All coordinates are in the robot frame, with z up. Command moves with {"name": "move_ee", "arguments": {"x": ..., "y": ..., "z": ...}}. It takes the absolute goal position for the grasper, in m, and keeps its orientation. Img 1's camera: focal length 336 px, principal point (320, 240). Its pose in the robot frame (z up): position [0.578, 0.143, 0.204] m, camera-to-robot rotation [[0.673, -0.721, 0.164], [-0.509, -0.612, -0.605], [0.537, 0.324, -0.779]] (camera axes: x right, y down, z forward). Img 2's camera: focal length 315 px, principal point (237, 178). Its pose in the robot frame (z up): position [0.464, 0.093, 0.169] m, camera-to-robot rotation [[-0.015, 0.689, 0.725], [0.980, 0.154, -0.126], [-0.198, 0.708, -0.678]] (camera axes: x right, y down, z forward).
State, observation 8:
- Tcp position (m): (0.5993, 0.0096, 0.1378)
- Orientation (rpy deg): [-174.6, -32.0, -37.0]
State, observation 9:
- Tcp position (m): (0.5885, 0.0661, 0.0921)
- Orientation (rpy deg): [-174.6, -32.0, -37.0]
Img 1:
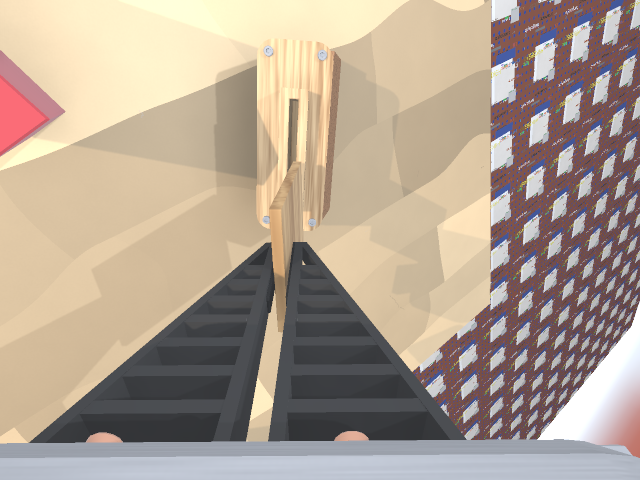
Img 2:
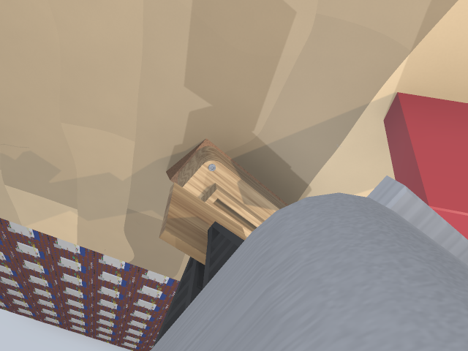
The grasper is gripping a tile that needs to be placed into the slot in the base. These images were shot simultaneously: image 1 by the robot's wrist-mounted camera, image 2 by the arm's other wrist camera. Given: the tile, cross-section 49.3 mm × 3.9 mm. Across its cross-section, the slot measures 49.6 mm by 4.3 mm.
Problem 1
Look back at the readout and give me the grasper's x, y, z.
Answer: (0.5885, 0.0661, 0.0921)
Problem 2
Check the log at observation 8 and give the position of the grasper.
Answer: (0.5993, 0.0096, 0.1378)
